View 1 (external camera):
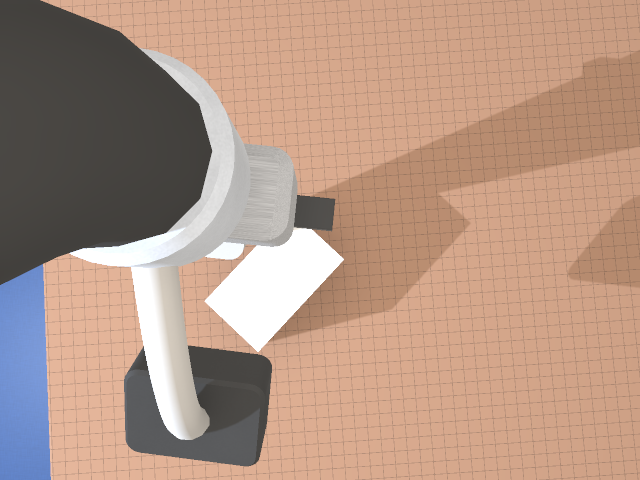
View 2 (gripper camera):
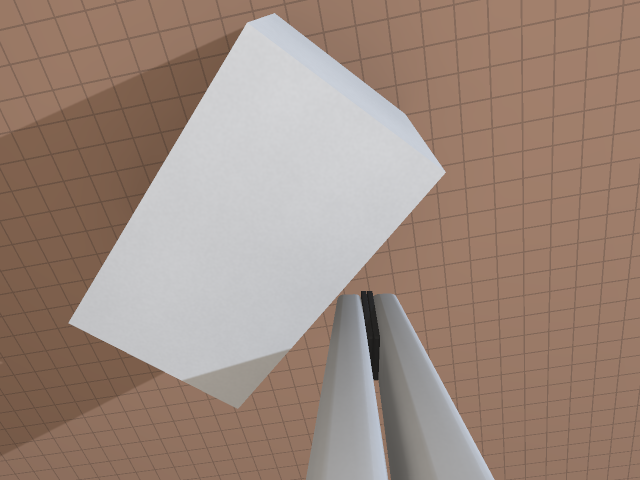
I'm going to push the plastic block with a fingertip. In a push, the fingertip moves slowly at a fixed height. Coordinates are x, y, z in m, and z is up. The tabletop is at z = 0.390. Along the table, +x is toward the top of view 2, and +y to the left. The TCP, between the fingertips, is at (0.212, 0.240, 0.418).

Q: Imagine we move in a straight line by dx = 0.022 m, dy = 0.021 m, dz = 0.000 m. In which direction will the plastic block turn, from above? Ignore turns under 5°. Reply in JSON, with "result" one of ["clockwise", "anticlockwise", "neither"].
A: {"result": "neither"}

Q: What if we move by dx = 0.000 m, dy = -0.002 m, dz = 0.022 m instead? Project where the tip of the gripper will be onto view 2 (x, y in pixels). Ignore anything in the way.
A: (383, 366)

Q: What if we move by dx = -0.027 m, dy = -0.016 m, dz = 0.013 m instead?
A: (423, 423)

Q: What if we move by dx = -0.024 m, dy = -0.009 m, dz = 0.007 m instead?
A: (396, 397)

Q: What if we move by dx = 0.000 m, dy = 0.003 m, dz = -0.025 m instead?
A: (351, 263)

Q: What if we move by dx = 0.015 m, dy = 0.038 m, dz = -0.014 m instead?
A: (228, 236)
